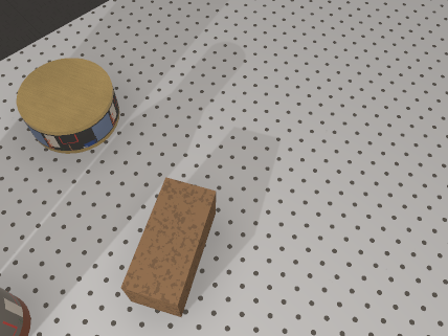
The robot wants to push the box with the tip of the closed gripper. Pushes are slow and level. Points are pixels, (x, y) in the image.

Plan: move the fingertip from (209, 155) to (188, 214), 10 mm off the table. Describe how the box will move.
It slides along with almost no turn.
